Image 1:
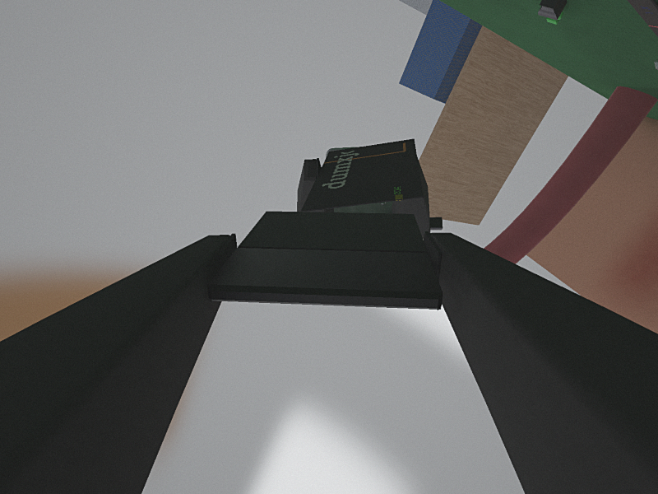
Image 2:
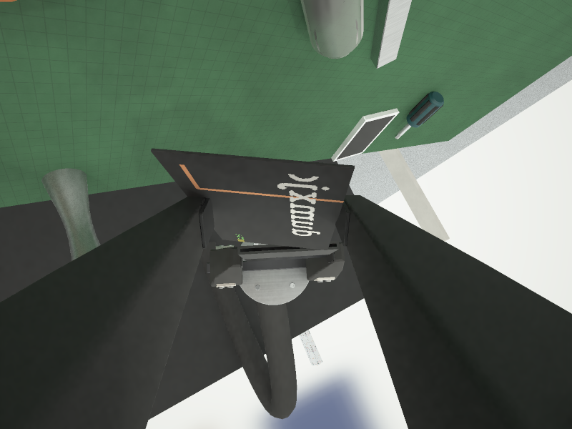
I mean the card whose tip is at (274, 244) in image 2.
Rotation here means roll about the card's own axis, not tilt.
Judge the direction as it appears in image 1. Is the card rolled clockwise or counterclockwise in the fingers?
counterclockwise
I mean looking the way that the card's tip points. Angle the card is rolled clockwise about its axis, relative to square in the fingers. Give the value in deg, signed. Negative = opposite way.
+8
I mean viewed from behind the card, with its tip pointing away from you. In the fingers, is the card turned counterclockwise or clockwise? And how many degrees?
clockwise, 8 degrees
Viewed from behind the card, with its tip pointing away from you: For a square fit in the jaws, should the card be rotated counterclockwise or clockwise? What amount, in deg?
counterclockwise, 8 degrees
